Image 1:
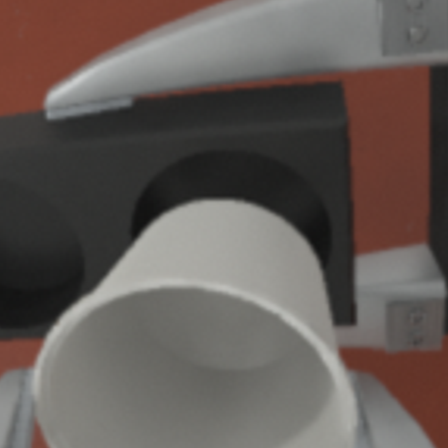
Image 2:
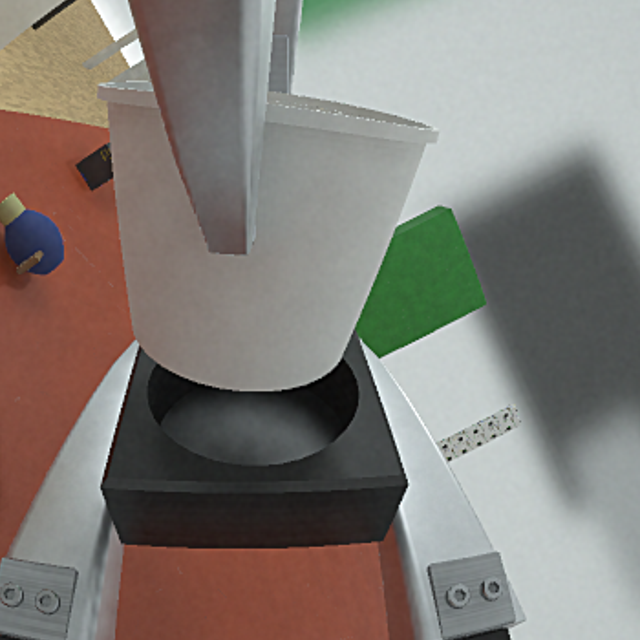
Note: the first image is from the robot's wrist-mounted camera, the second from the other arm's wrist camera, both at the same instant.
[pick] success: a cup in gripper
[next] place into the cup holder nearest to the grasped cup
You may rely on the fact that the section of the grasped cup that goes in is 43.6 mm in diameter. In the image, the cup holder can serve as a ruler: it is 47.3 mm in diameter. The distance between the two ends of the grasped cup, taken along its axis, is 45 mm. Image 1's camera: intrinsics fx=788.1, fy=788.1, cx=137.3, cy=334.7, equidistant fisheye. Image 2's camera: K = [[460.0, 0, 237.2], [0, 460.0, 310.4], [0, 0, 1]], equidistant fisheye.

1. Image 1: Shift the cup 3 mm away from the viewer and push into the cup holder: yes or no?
No. That move goes the wrong way. Tilt the cup's back end 4 deg to the right and 6 deg away from the viewer, pivoting on its leading end. Shift the cup 3 mm toward the viewer. Then slide it straight in.
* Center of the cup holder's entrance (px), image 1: [230, 240]
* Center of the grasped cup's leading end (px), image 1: [224, 290]
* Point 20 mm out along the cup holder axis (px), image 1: [224, 292]
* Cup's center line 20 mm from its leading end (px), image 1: [211, 342]
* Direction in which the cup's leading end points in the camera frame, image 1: [0.22, -0.56, 0.80]
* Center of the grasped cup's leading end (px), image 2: [239, 323]
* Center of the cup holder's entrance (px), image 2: [253, 382]
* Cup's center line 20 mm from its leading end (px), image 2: [252, 230]
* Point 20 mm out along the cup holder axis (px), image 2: [255, 305]
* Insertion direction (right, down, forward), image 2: [0.00, 0.85, 0.53]
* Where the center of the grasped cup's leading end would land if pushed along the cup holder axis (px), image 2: [239, 380]
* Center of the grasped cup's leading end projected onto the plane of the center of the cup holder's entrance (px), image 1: [229, 251]
